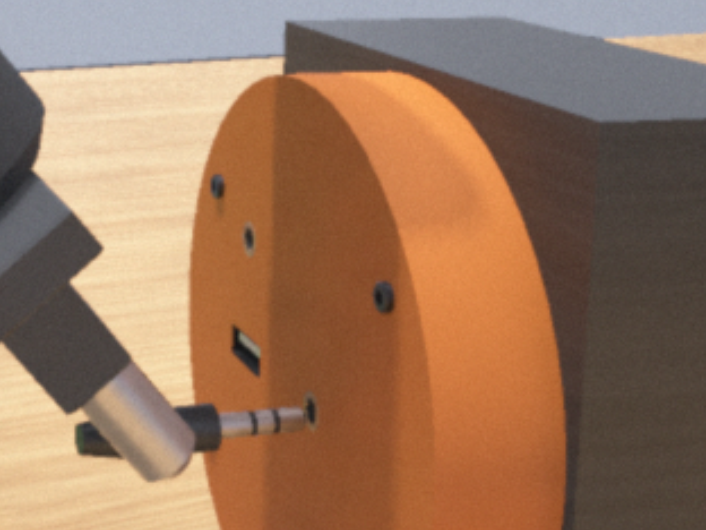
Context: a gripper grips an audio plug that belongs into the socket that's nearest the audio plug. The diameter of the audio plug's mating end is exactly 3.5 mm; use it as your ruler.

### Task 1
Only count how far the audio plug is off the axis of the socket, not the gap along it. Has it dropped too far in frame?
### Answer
Yes
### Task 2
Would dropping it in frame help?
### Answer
No
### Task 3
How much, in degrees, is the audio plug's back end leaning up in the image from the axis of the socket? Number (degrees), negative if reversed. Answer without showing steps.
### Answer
-1
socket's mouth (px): [311, 410]
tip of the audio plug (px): [302, 418]
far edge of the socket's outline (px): [306, 411]
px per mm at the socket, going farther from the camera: 2.7
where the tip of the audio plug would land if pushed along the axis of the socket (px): [312, 417]
